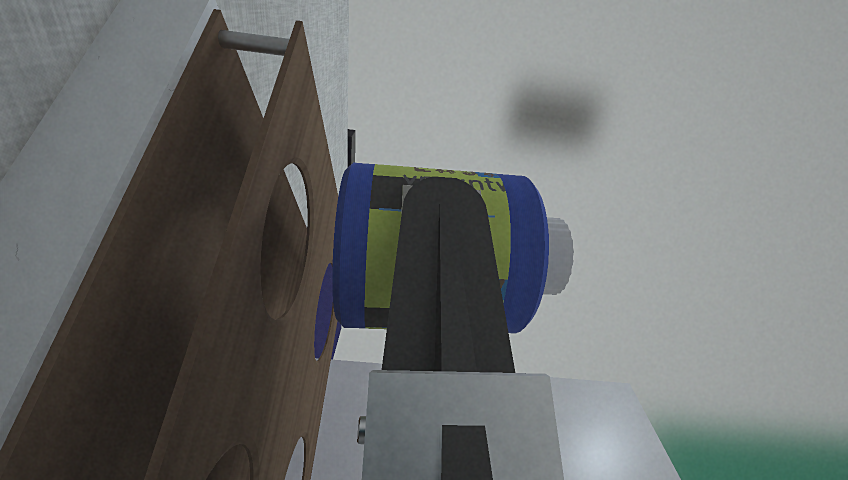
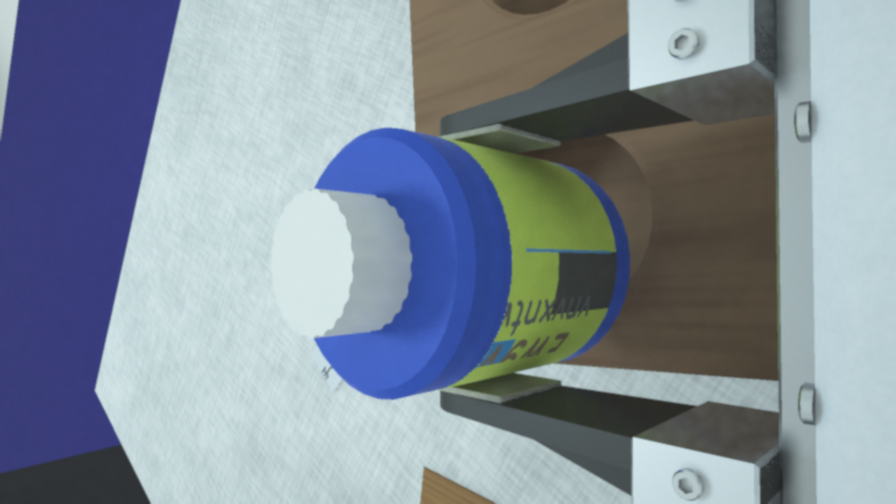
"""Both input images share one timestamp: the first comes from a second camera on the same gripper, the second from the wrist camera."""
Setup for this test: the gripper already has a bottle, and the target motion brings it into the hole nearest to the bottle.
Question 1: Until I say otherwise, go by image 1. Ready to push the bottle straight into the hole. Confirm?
Not yet. Swing the bottle's rear end 3° down in the image and 2° towards the camera, pivoting on its leading end. Move the bottle 13.1 mm away from the camera. Then slide it straight in.
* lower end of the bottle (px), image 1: [343, 244]
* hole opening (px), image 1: [292, 241]
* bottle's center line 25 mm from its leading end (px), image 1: [425, 249]
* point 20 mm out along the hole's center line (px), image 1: [352, 247]
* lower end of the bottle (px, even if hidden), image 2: [541, 262]
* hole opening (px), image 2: [560, 218]
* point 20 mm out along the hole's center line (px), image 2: [520, 215]
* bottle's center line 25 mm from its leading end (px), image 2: [475, 262]
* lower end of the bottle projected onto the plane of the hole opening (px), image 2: [577, 261]
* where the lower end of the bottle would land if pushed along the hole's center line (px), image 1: [280, 238]

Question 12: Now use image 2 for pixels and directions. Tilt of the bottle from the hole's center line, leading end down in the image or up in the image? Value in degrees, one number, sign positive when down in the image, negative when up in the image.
1
